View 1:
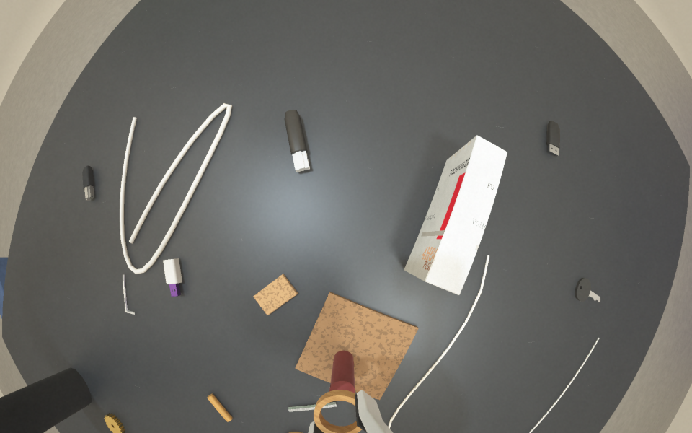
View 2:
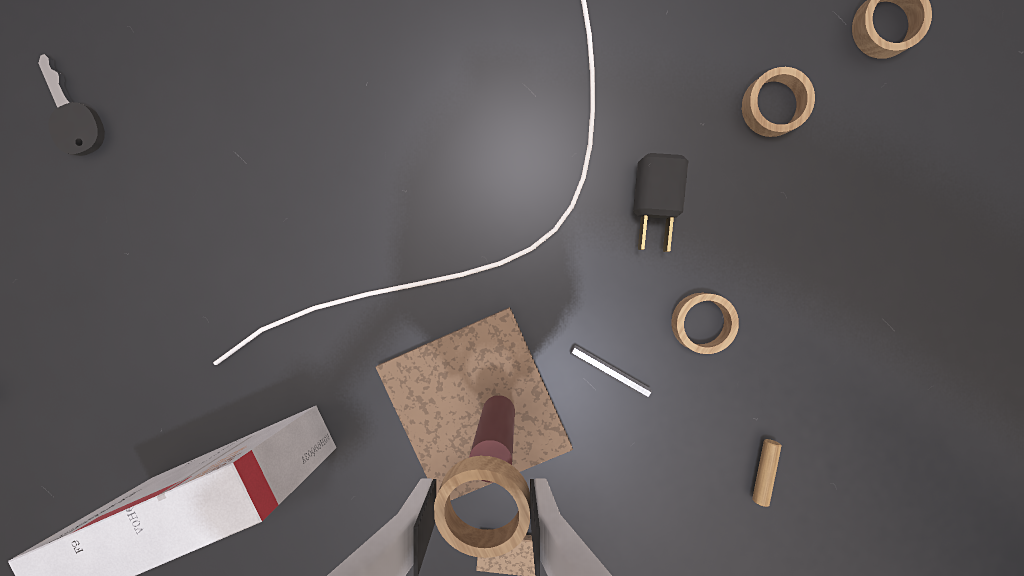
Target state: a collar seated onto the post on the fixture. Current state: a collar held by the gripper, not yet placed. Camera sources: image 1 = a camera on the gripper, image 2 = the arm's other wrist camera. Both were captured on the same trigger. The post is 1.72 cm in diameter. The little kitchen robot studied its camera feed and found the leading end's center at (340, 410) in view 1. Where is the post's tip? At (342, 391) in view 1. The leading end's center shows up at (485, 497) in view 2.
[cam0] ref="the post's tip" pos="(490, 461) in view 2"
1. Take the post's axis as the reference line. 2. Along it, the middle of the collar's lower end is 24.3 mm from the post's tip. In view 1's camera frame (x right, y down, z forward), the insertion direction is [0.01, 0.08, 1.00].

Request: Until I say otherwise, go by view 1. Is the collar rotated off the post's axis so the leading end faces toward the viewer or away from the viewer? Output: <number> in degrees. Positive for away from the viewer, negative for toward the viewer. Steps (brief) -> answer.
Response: Leading end at (340, 410)
10 mm back along its center line: (339, 419)
If it were straight, that would be at (340, 420)
The difference has a component of 1.2 px toward the viewer
At about 1.29 px/mm, that's 1.2 / 1.29 = 0.9 mm
Its tail end leans asin(0.9 / 10) = 5° that way, so its leading end points away from the viewer
=> 5
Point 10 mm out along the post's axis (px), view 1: (341, 398)
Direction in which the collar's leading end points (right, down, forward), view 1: [0.03, 0.17, 0.98]
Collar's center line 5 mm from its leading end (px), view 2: (482, 507)
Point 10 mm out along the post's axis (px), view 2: (488, 474)
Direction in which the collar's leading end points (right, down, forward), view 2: [0.08, -0.15, 0.99]
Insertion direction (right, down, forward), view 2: [0.03, -0.07, 1.00]
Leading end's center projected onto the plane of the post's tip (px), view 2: (490, 462)
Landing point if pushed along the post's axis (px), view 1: (341, 391)
